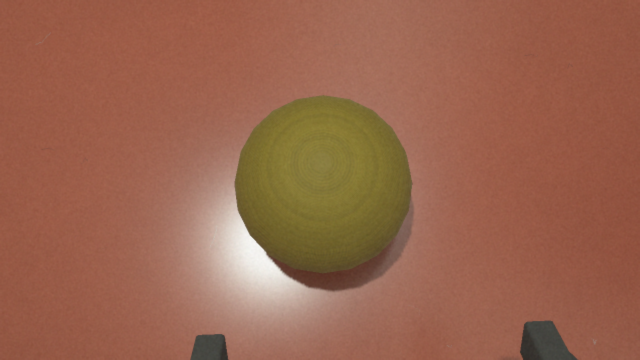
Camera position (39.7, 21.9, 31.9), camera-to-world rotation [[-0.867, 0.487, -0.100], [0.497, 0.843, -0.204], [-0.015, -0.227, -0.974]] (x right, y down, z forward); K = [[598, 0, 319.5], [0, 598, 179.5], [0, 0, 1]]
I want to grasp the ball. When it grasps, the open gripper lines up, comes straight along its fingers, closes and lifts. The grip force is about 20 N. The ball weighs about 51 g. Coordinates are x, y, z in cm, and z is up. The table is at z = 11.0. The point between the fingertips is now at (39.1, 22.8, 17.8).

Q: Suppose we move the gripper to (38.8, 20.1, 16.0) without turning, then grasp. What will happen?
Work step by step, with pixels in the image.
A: Open fingertips: (197, 248) and (447, 237)
Their height above the table: 5.0 cm
Way in: clear.
Between the pads: nothing. They close 0.3 cm short of it.
Answer: The fingers miss it, and close on air.

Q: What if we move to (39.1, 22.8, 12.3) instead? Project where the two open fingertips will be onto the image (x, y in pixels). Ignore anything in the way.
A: (256, 340) and (466, 332)
